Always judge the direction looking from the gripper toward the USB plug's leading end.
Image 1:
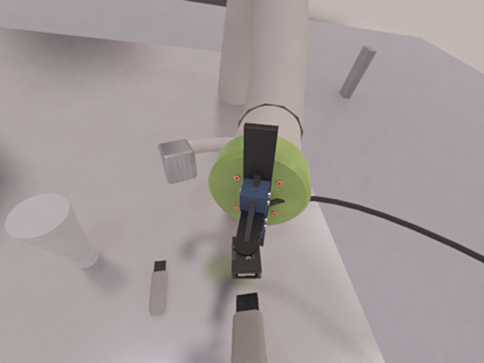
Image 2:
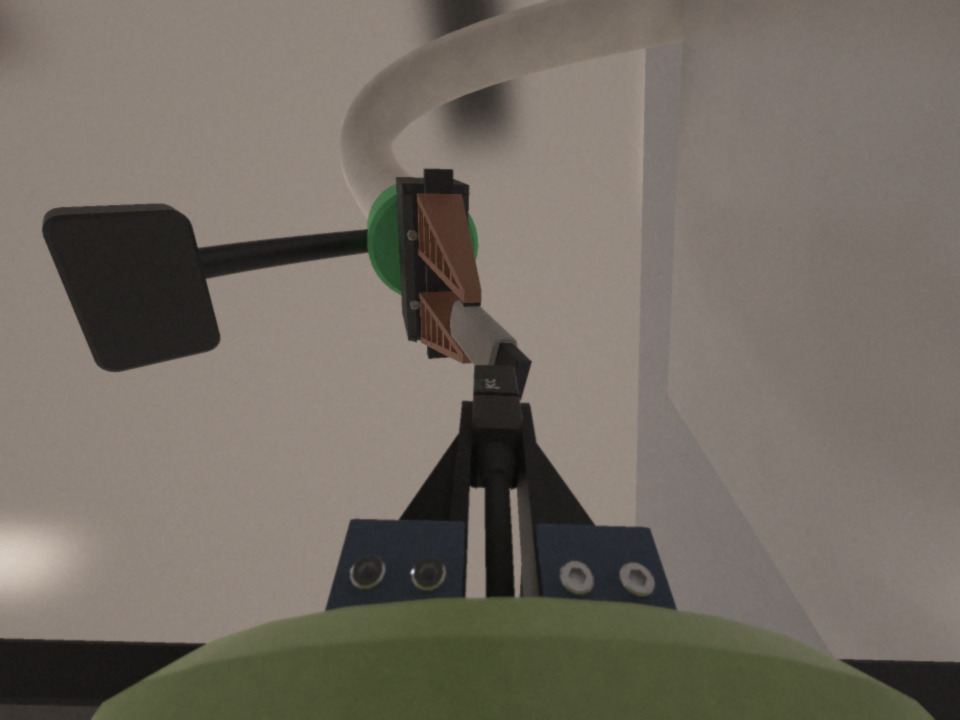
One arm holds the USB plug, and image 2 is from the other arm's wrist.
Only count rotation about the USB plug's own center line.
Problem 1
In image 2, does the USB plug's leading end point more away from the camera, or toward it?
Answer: toward
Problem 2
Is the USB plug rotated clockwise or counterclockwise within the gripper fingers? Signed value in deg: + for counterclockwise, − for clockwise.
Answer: +11
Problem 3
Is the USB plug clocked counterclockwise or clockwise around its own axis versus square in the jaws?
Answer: counterclockwise
